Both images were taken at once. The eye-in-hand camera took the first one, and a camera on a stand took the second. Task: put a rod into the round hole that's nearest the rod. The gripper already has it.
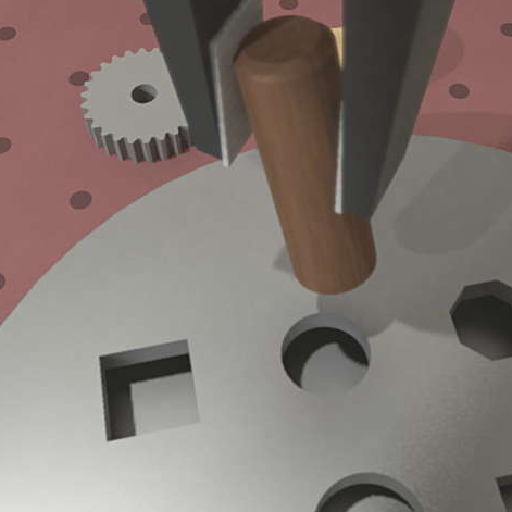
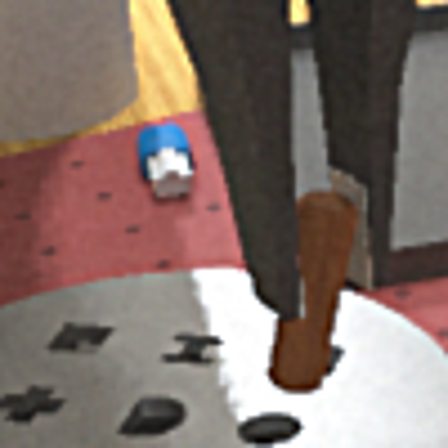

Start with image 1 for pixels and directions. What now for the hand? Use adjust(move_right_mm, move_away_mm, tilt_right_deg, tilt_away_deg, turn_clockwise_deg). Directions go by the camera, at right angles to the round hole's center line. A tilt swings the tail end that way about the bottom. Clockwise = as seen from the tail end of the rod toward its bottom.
adjust(-0.9, -8.8, 11, -10, 0)
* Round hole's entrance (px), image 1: [325, 353]
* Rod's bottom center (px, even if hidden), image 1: [336, 267]
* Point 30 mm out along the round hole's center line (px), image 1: [330, 270]
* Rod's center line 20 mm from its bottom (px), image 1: [316, 185]
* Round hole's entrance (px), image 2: [270, 428]
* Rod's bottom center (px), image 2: [293, 385]
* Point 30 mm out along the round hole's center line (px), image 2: [259, 322]
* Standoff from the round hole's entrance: 16 mm
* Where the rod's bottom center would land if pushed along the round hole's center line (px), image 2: [298, 439]
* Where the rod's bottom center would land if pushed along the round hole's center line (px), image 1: [333, 309]

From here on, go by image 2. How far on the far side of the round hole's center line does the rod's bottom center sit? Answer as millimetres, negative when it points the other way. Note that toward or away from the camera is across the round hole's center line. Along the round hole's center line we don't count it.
-6

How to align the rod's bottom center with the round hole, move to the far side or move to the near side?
Far side
